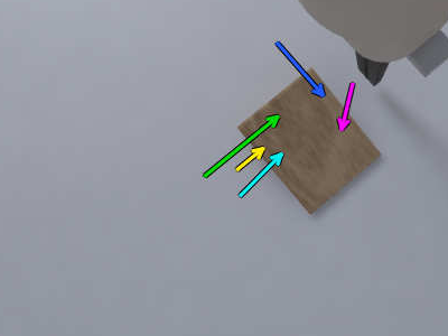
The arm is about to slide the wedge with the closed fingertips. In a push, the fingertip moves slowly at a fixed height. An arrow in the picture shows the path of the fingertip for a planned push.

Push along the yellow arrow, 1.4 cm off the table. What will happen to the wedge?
It slides along with almost no turn.
